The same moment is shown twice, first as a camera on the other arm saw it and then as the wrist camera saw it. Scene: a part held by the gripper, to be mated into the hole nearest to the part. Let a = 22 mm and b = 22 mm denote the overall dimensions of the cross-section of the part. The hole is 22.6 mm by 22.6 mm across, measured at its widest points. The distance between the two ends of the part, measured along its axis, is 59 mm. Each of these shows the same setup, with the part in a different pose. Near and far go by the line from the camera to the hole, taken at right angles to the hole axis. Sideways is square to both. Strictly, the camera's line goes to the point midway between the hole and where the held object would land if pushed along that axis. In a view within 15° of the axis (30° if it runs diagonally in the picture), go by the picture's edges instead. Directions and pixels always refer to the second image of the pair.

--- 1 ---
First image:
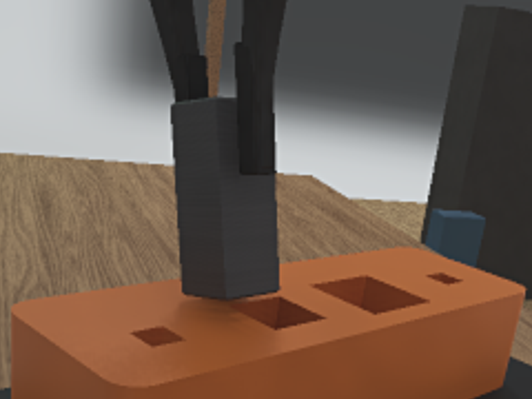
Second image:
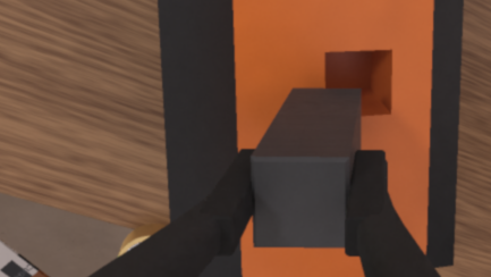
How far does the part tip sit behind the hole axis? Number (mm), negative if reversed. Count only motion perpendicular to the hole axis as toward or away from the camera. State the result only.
4.1

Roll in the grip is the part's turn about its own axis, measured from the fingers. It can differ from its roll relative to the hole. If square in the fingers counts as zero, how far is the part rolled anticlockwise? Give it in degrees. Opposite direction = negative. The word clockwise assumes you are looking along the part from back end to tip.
0

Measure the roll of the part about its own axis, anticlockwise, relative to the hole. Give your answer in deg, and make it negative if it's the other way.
0

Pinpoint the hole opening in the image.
[359, 84]

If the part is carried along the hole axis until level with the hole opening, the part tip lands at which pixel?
[325, 116]

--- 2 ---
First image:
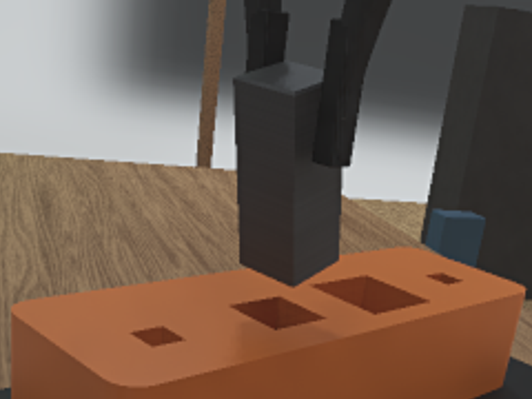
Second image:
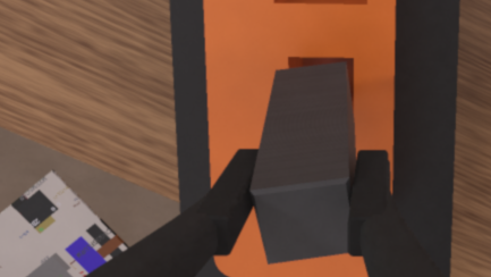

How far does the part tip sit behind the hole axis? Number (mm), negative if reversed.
-2.3

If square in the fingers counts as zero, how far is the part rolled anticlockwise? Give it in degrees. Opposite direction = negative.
6

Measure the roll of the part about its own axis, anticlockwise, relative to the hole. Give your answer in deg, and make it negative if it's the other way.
7

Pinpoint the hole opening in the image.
[321, 89]

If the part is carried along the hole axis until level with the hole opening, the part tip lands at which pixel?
[321, 82]

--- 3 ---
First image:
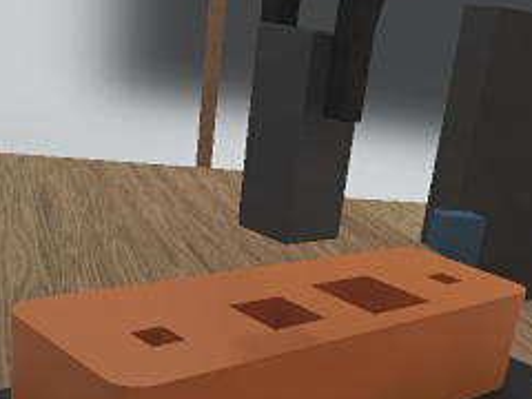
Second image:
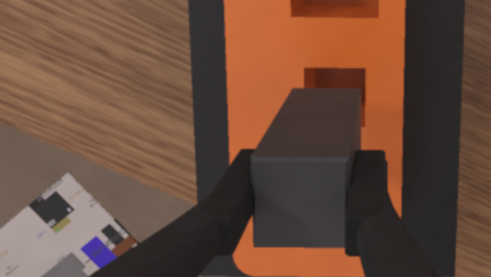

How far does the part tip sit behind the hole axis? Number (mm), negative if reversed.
0.0

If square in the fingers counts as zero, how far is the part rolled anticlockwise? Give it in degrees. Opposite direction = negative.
0

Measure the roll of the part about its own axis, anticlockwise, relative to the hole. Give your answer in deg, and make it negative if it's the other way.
0

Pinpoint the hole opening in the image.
[334, 97]

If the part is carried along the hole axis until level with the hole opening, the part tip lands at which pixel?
[334, 97]

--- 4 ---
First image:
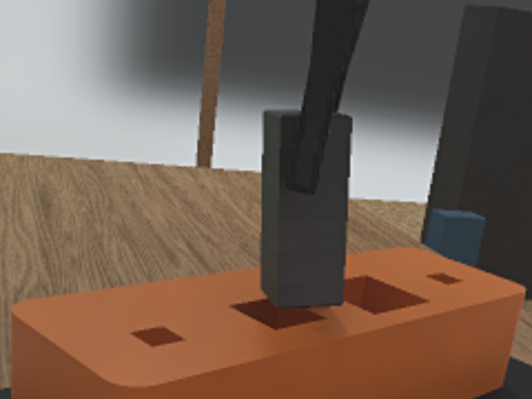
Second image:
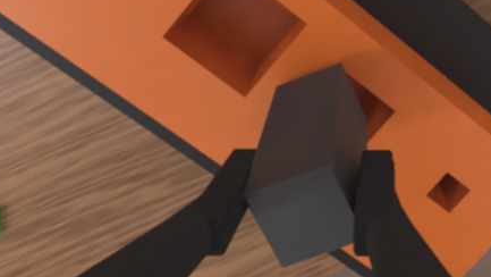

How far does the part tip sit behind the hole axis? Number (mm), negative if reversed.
-6.0

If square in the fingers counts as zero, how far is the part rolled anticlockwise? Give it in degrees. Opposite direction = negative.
21

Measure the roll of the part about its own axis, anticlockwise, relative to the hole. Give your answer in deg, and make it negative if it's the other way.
-28

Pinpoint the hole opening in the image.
[347, 116]

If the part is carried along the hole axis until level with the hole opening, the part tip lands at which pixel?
[322, 98]

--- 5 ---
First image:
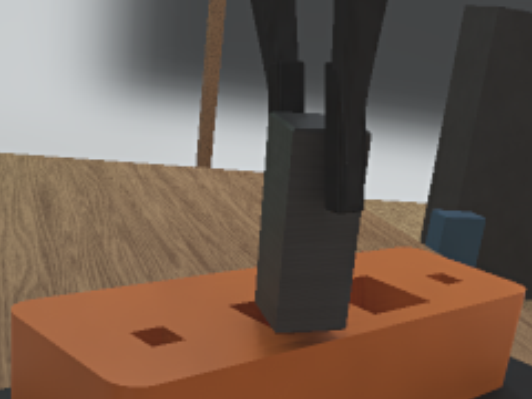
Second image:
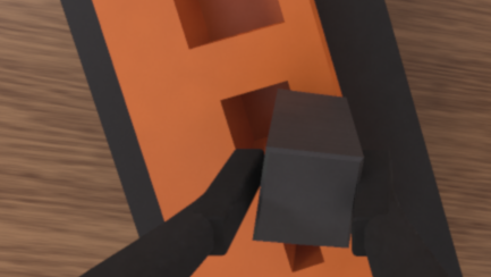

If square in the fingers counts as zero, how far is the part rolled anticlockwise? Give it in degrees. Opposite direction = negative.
-9

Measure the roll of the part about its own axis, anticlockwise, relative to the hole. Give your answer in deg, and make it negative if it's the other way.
-25

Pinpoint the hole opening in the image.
[264, 123]

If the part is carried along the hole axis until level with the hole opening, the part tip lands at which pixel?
[307, 122]
